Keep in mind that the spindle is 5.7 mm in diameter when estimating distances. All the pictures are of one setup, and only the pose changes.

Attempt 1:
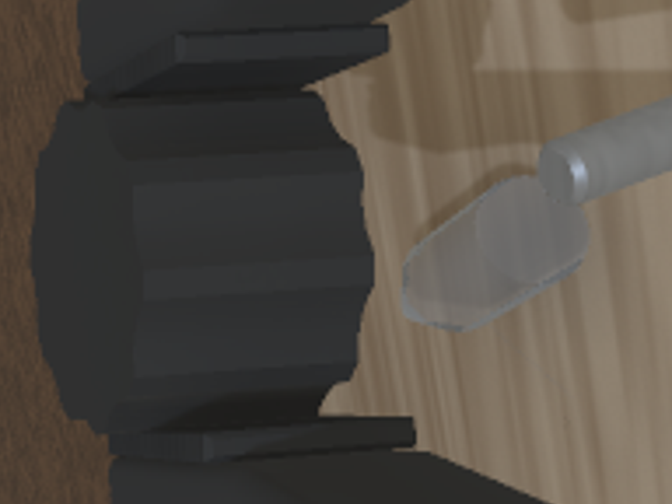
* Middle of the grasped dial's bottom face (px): [289, 253]
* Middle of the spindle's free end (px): [555, 175]

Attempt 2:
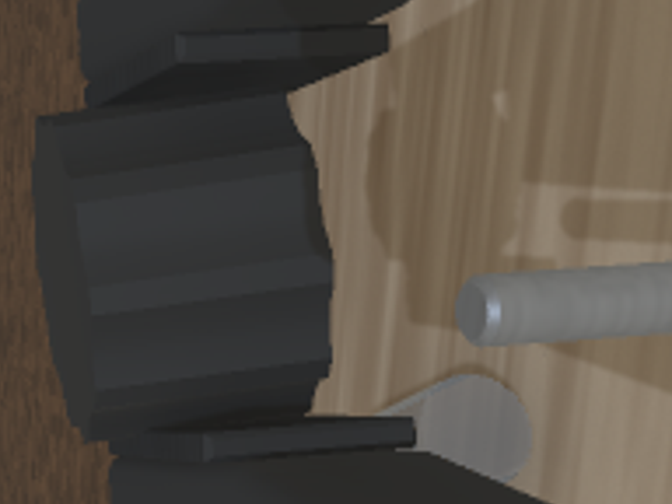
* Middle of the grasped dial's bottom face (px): [279, 248]
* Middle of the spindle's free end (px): [471, 311]

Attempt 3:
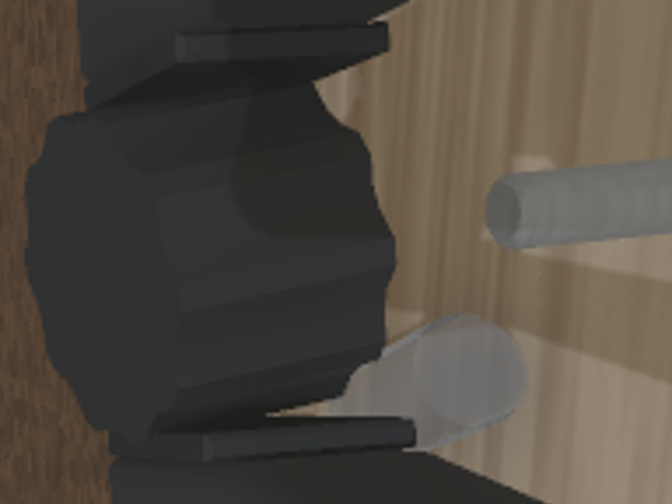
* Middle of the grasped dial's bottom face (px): [291, 239]
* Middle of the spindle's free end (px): [502, 212]

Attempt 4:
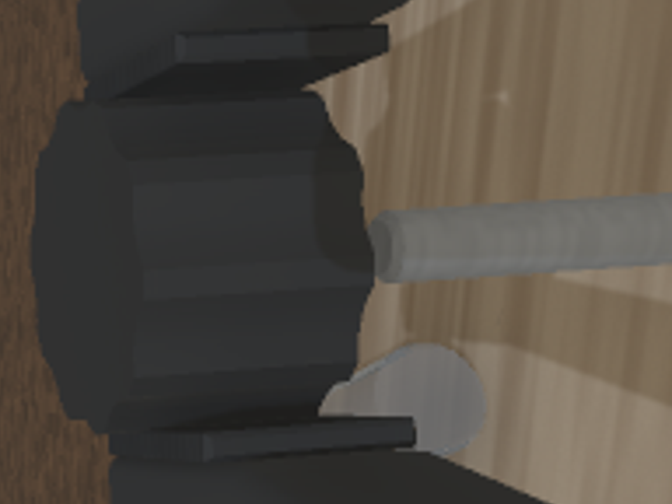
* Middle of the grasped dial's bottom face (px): [289, 253]
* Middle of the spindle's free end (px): [377, 247]

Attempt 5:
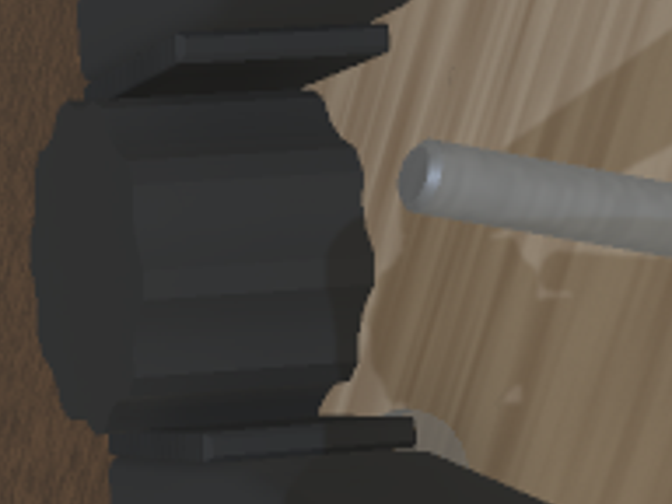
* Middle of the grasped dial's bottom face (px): [289, 253]
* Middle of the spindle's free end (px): [413, 174]

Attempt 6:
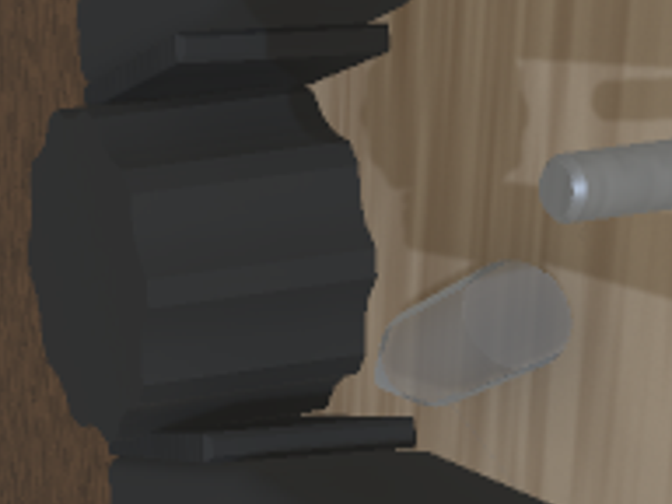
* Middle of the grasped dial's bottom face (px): [289, 247]
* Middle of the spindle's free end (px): [555, 189]

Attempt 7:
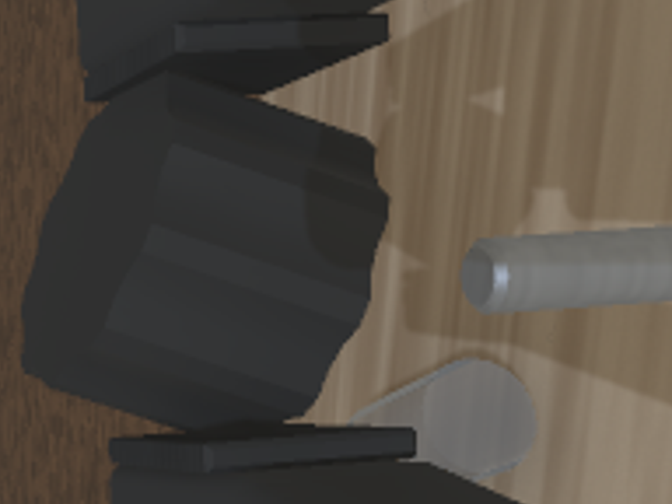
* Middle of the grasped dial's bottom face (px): [288, 292]
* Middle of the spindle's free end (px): [477, 276]

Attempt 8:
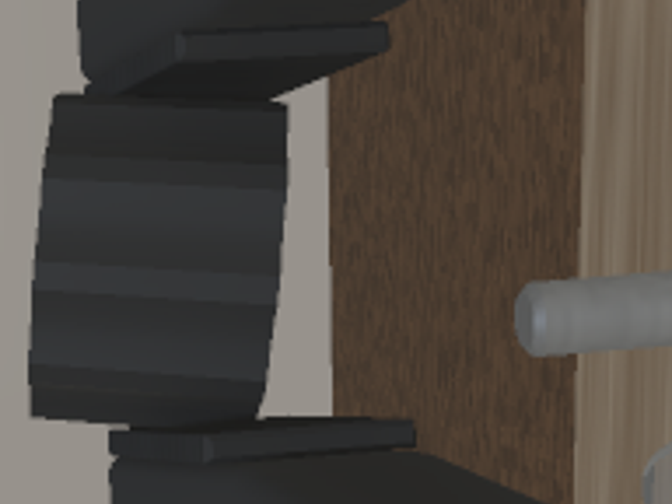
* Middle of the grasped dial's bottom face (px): [267, 268]
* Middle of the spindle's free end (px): [524, 320]
